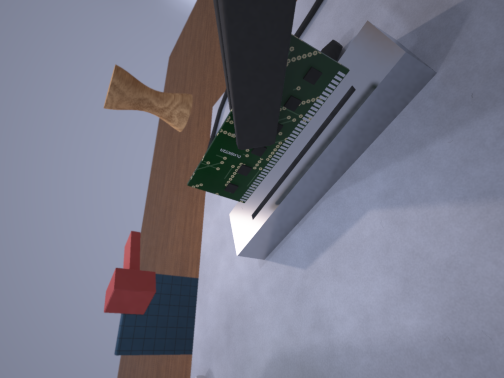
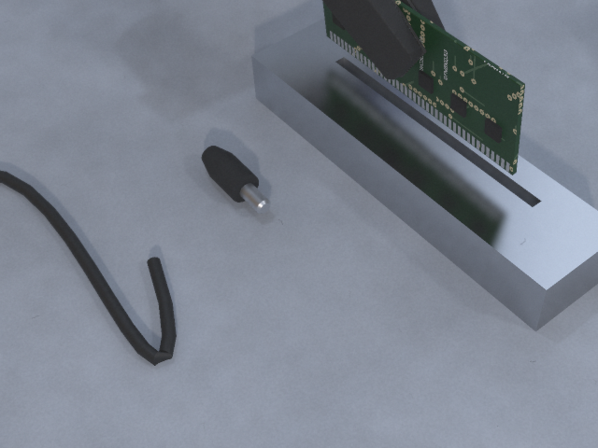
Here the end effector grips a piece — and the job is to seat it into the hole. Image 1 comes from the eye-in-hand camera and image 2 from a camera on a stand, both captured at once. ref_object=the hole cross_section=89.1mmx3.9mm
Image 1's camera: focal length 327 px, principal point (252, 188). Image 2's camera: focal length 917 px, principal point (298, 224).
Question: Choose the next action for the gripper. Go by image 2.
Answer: Swing the piece's tail end 4 degrees right and 2 degrees to the far side, pivoting on its leading end. Move the piece 5.7 mm right and 3.2 mm to the near side. Then push it straight in.
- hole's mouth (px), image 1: (295, 162)
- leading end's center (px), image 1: (288, 146)
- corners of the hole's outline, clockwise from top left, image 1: (352, 85), (355, 89), (252, 220), (251, 215)
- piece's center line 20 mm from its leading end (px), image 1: (253, 131)
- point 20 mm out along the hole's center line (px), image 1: (261, 151)
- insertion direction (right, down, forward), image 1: [0.85, 0.23, 0.47]
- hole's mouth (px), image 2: (430, 125)
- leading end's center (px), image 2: (413, 99)
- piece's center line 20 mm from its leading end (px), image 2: (412, 49)
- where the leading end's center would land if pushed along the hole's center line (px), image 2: (412, 118)
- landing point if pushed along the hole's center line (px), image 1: (301, 151)
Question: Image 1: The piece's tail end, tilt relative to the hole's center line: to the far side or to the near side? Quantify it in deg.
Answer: far side, 3 degrees
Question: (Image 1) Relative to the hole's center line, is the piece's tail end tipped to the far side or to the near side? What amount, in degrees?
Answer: far side, 3 degrees
